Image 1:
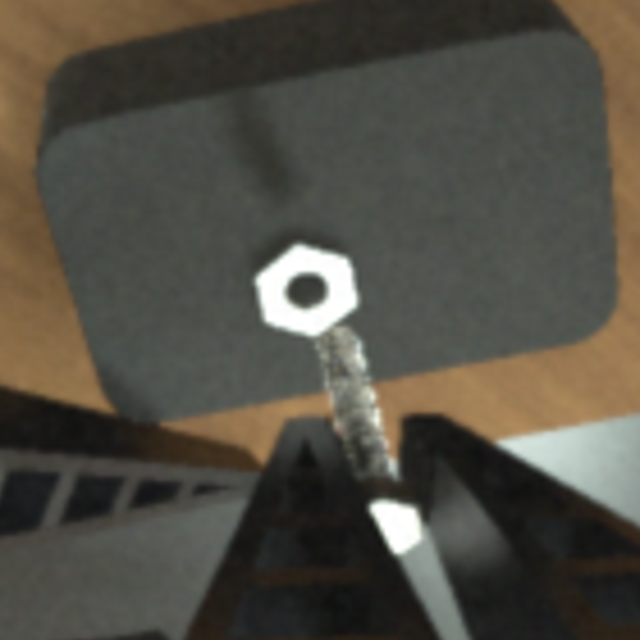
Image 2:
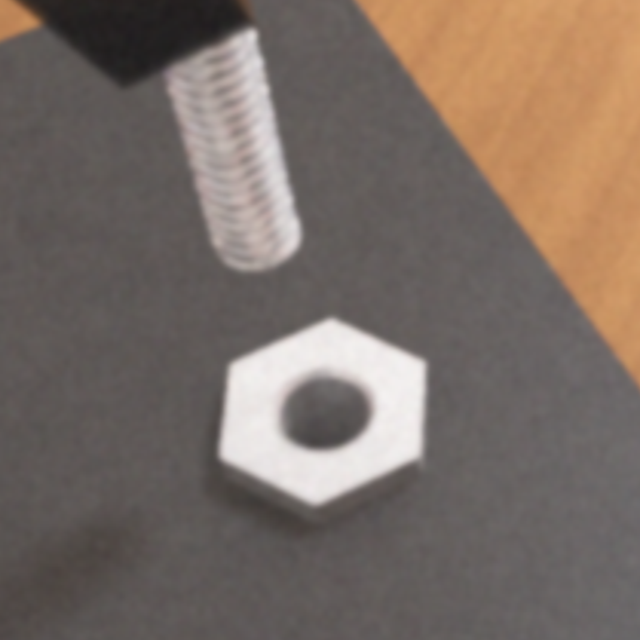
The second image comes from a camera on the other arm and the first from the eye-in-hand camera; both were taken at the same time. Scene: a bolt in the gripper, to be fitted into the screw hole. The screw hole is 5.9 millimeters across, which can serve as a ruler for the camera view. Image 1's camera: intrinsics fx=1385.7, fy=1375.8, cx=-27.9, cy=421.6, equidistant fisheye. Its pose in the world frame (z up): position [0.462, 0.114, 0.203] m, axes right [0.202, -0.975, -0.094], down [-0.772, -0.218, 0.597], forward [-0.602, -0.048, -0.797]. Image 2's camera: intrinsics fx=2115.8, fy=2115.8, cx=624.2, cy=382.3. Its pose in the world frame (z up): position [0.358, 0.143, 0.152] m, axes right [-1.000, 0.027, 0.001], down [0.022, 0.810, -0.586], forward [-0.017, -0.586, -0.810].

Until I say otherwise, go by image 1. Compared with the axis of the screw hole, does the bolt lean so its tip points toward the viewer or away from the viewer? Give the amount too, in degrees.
away, 1°

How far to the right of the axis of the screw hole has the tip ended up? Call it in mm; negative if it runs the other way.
2.4

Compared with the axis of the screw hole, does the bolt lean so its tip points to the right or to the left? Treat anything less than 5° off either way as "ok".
ok

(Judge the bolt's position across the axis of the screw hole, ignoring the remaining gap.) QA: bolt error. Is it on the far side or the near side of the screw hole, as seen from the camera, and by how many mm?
Near side, 1.2 mm

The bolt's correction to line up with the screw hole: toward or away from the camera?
Away
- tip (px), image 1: (336,341)
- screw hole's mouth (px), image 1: (306,291)
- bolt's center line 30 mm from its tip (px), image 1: (373,488)
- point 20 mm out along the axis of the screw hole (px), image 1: (323,375)
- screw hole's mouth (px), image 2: (323,409)
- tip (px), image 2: (257,240)
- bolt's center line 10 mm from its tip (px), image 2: (227,121)
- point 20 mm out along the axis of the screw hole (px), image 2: (282,202)
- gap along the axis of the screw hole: 14.9 mm
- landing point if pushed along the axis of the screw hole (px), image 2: (289,390)
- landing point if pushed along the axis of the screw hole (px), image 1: (322,280)

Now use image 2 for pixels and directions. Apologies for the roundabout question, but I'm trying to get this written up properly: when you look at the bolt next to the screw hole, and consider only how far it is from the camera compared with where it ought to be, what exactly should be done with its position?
Move it closer to the camera

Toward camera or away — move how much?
2.0 mm toward the camera.
